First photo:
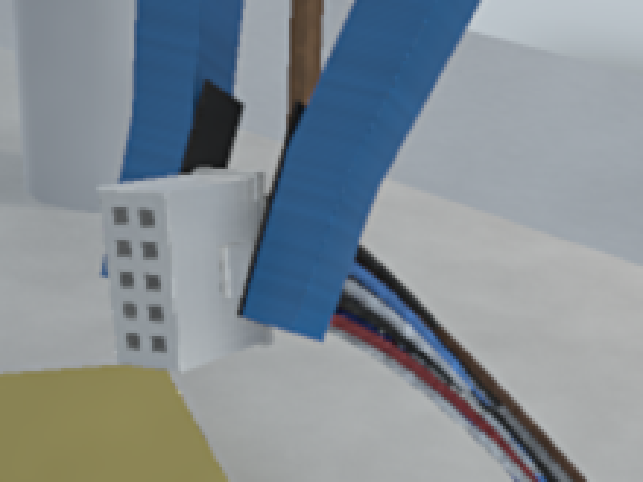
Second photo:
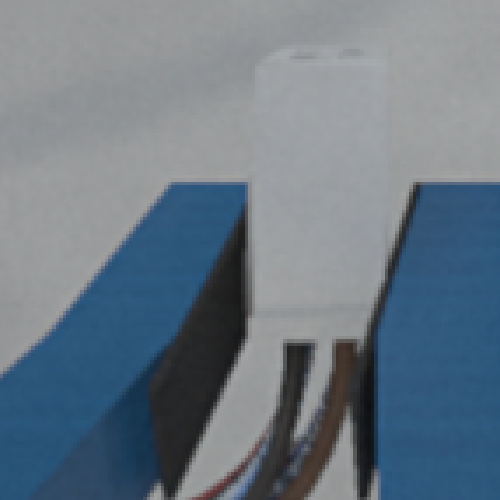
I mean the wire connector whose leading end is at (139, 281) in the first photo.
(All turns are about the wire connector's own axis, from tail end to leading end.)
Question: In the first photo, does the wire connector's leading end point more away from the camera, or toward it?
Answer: toward

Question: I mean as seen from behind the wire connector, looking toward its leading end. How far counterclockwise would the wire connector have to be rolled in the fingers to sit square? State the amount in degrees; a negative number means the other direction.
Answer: 9

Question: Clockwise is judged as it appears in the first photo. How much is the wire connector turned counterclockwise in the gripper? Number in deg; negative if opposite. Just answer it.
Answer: 9

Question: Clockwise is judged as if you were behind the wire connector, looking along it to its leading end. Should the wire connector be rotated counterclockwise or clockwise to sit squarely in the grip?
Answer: counterclockwise

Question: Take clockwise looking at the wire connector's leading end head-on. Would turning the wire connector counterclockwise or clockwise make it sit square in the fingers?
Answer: clockwise
